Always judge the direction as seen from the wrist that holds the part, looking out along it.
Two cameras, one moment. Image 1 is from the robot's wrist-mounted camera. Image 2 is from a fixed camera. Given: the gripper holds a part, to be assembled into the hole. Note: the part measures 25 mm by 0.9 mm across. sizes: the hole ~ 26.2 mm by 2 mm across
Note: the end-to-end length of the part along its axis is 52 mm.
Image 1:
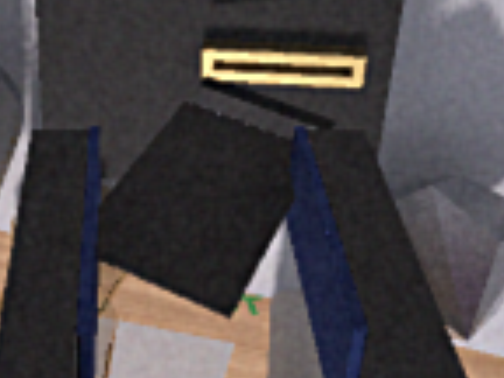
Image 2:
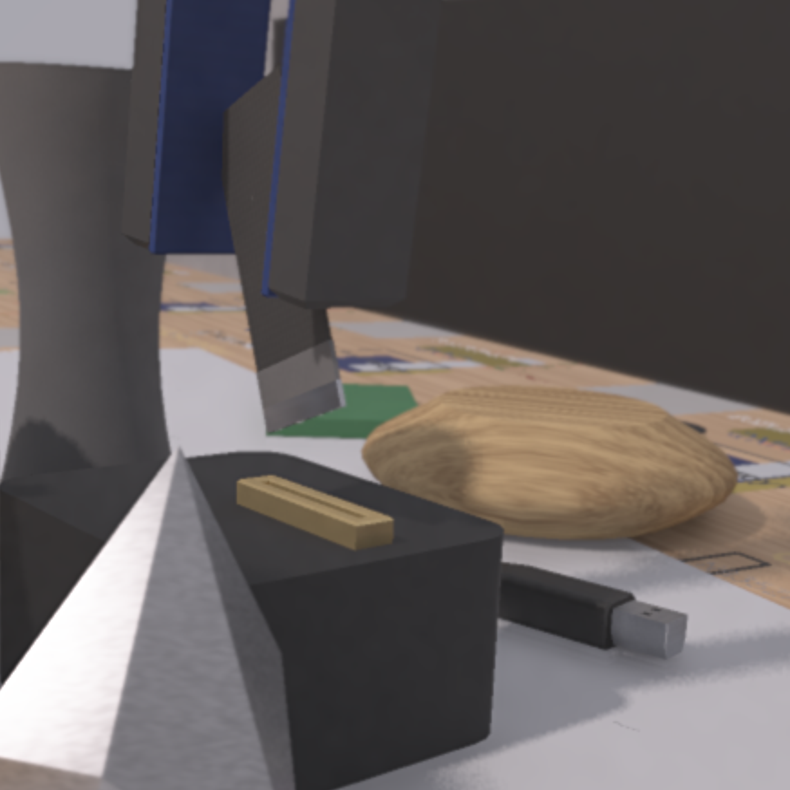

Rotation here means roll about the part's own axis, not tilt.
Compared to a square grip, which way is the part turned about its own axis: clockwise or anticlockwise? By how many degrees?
7 deg clockwise
